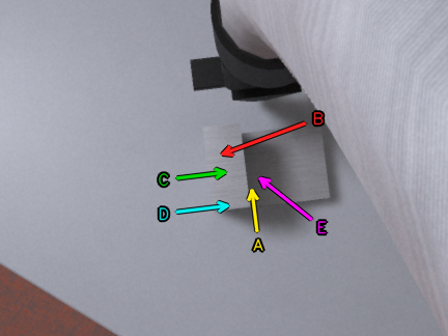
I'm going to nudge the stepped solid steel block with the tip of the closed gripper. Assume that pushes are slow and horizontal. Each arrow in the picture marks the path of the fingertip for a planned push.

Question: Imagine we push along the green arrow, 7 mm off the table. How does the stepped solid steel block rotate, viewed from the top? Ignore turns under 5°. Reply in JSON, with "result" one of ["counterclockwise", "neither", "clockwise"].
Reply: {"result": "neither"}
